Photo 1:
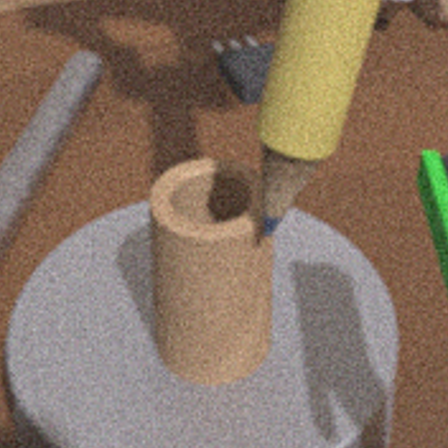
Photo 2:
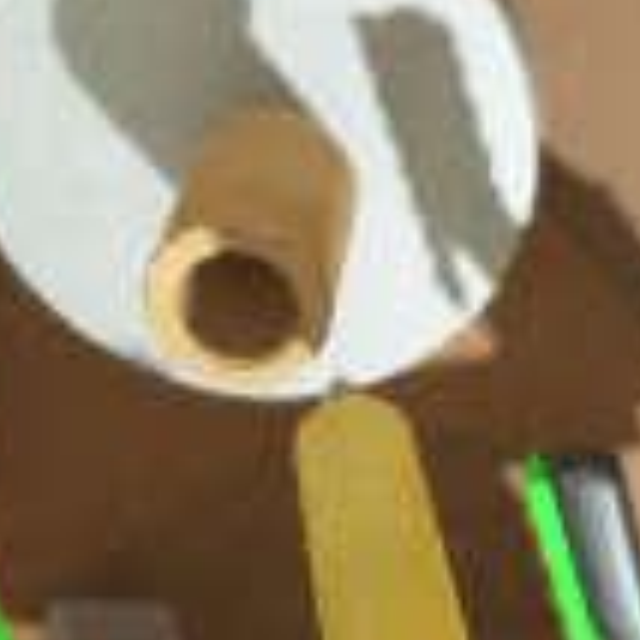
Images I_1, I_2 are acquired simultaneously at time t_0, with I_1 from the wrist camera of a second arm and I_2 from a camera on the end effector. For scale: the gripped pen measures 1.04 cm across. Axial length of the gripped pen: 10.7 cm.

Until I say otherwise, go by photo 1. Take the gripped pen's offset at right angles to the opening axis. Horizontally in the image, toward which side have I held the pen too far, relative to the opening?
The right.
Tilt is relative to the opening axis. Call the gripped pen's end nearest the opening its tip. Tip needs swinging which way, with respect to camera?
Away from the camera.
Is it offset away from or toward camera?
Toward
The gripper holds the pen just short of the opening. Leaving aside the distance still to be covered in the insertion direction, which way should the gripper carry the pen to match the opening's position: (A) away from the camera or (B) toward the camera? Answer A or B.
A
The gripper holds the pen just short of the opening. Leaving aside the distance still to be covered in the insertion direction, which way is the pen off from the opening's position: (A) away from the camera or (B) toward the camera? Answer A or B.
B
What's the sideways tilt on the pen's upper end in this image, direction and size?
Right, 13°
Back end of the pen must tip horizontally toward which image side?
Left
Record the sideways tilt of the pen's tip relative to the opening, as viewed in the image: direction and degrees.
Left, 13°
